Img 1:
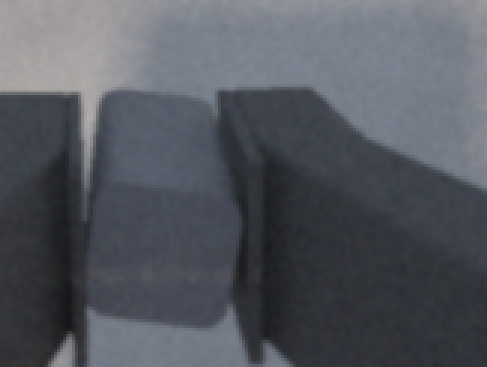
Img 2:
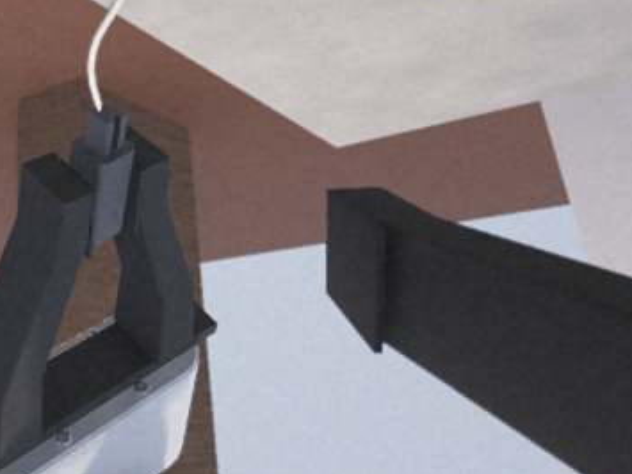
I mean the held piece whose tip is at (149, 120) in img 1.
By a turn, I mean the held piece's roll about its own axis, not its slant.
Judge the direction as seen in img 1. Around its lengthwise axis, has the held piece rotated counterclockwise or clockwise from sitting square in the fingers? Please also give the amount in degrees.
Clockwise, 8°
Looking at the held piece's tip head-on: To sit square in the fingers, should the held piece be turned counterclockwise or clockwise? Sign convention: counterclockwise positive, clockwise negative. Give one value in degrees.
-8
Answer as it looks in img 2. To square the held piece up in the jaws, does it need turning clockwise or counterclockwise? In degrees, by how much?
Clockwise, 8°
